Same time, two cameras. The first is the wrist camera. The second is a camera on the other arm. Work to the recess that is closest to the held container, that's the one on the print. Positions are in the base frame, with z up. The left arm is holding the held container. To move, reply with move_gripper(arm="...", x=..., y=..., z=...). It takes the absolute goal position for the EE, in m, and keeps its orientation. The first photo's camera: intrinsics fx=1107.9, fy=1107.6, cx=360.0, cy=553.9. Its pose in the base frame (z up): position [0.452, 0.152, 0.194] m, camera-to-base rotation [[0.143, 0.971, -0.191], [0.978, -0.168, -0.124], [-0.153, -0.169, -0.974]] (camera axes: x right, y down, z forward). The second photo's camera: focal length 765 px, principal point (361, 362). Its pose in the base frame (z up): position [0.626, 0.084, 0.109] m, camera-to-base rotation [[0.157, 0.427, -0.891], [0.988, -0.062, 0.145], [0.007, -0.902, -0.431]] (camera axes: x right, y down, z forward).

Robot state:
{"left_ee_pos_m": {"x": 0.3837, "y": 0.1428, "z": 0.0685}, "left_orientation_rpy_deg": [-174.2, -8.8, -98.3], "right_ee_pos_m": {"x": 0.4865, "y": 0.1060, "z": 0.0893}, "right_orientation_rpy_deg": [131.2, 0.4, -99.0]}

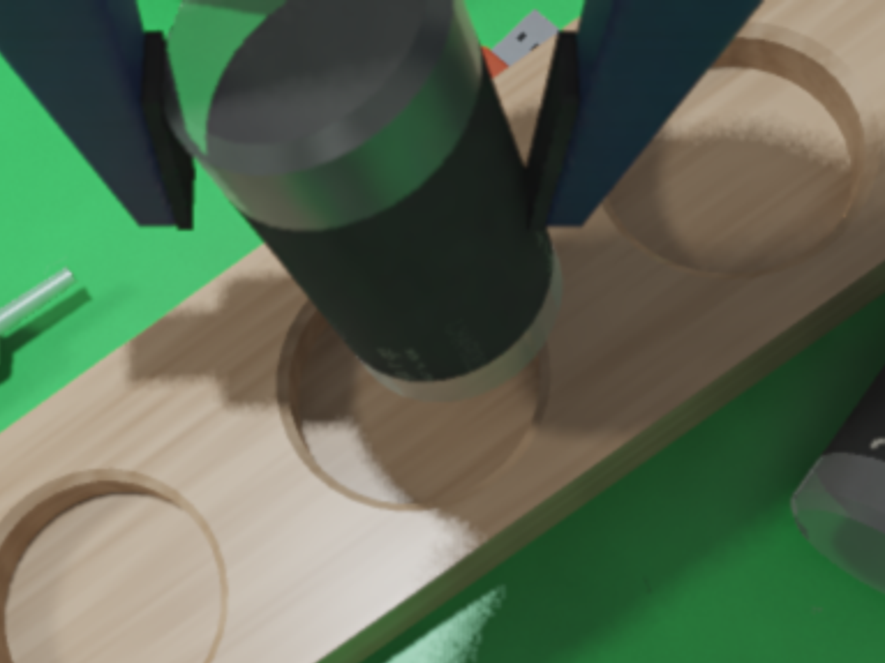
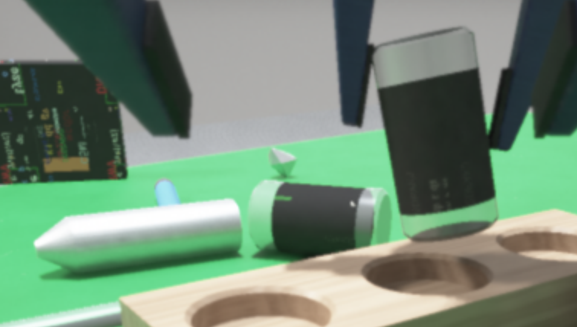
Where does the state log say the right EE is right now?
{"x": 0.4865, "y": 0.1060, "z": 0.0893}
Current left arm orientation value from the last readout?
[-174.2, -8.8, -98.3]
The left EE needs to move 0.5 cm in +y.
move_gripper(arm="left", x=0.3837, y=0.1478, z=0.0685)
